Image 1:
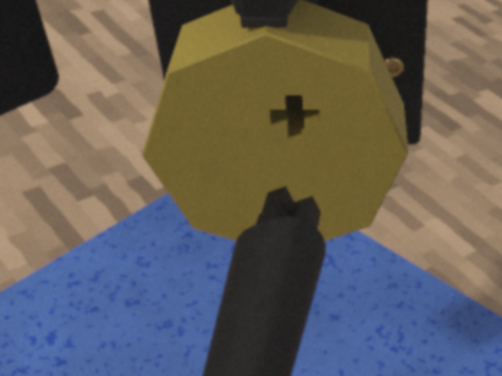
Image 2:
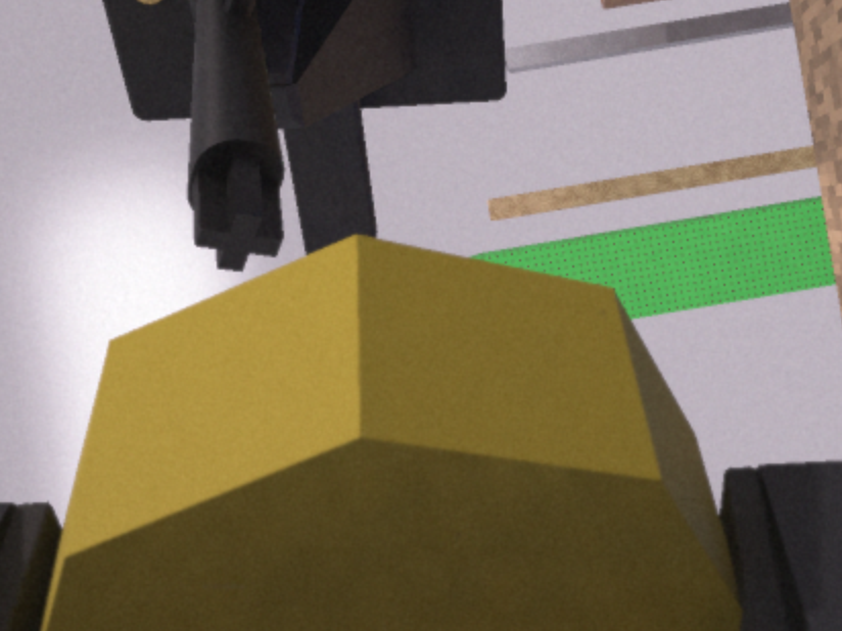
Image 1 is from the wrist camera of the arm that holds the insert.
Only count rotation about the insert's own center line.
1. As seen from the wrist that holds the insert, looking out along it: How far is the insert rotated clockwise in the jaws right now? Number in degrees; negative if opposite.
-23
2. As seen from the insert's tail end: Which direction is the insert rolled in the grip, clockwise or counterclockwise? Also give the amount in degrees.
23° counterclockwise
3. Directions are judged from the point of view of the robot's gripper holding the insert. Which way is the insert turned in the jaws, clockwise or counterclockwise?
counterclockwise
